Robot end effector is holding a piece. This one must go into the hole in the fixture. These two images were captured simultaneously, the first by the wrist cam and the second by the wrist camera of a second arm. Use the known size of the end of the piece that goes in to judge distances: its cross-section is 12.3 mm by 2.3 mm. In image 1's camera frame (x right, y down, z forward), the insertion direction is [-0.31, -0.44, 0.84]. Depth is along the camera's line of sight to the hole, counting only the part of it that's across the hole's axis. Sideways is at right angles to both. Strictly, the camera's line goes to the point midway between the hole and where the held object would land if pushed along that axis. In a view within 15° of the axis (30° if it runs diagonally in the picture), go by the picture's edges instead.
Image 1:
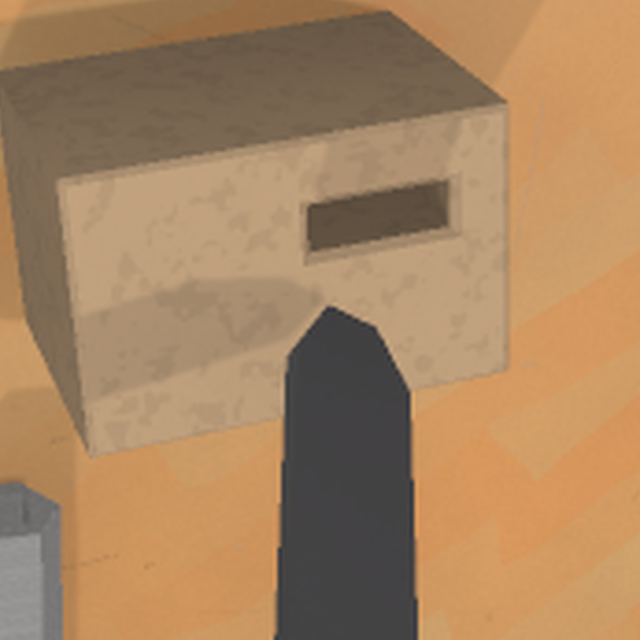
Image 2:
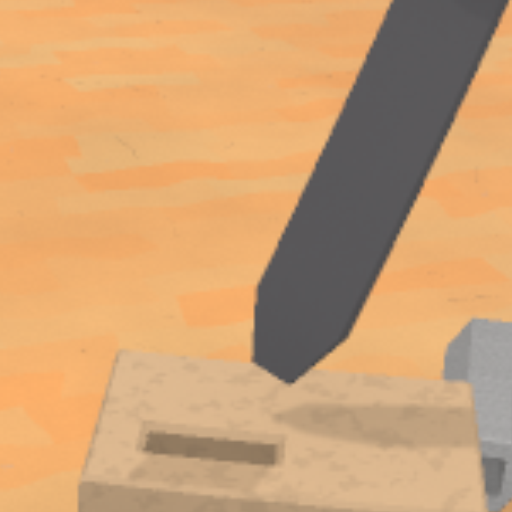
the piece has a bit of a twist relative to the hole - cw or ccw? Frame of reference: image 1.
cw
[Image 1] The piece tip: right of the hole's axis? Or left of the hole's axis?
left
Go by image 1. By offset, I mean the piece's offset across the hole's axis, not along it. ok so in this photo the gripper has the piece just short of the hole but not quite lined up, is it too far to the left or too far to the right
too far to the left
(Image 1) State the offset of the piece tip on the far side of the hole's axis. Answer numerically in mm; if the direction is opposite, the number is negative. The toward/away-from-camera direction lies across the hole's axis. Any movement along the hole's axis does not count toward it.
2.3
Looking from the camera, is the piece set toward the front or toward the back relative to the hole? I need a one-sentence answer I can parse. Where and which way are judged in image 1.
It is set toward the back.
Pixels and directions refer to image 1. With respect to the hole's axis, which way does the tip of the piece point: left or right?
right
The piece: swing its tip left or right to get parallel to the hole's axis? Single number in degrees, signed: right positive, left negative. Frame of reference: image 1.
-24.4
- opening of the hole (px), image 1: [382, 219]
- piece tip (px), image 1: [349, 319]
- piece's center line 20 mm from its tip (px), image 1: [348, 464]
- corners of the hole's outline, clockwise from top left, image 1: [309, 208], [453, 182], [453, 229], [311, 256]
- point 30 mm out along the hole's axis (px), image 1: [506, 348]
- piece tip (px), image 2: [271, 372]
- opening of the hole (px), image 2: [211, 443]
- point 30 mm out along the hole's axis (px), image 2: [232, 207]
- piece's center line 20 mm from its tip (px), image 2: [346, 221]
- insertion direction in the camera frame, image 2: [-0.03, 0.95, 0.32]
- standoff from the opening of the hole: 6.2 mm
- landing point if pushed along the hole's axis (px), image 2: [266, 417]
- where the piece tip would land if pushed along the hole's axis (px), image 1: [328, 294]
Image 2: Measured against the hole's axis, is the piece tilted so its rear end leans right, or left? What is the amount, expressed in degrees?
20.1 deg right
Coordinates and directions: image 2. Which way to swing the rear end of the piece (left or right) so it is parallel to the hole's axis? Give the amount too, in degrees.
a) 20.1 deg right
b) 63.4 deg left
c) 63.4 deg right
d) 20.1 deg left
d
